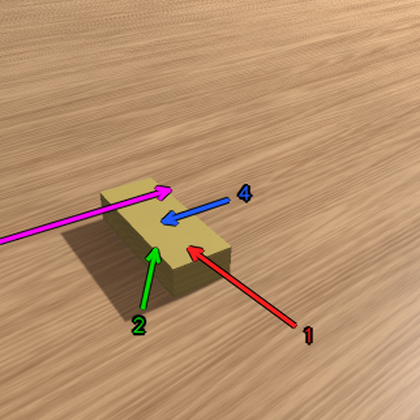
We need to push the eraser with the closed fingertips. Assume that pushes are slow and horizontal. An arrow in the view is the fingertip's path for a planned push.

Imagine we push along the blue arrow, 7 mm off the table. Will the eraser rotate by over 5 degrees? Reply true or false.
true
